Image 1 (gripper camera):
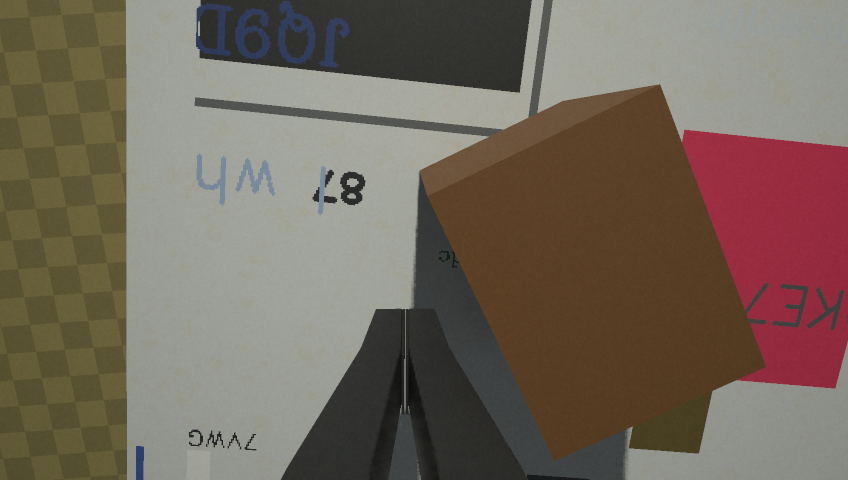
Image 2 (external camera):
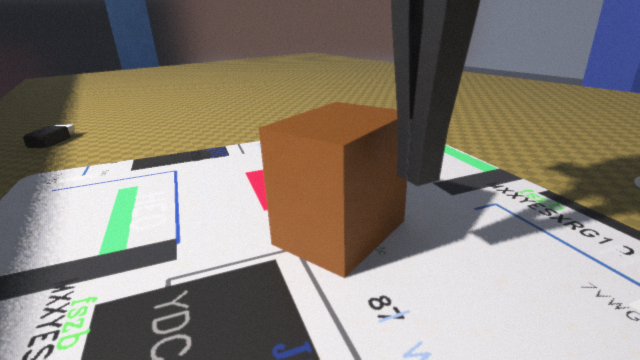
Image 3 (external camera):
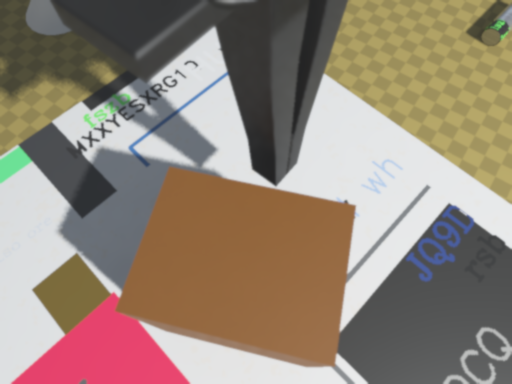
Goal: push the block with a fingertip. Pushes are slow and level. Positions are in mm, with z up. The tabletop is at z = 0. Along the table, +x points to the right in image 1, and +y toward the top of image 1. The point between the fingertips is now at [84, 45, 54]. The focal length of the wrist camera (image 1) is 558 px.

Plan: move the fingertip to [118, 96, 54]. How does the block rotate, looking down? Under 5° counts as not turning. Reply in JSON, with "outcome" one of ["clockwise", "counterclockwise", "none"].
{"outcome": "clockwise"}

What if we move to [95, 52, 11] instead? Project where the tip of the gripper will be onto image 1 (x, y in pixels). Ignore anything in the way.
[435, 273]

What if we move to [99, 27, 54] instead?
[459, 390]

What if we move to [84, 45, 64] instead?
[405, 347]
